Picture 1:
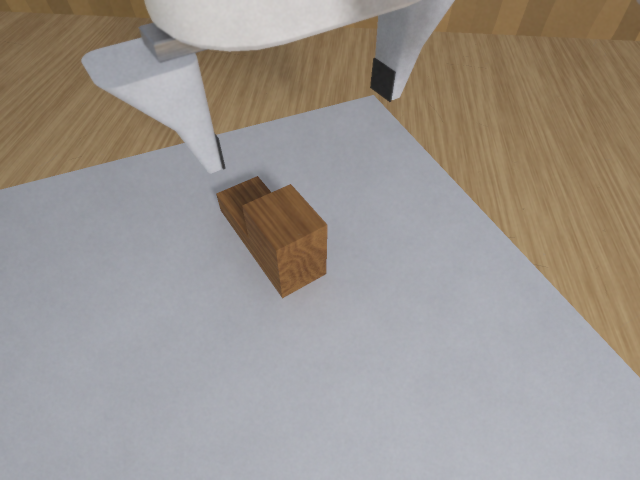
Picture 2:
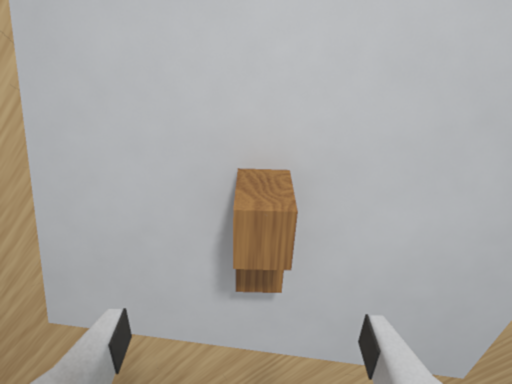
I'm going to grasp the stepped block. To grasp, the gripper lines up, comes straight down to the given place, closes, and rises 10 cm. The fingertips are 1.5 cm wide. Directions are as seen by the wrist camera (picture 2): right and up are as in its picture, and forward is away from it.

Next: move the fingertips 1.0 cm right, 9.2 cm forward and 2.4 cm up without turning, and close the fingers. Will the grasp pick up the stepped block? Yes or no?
Yes
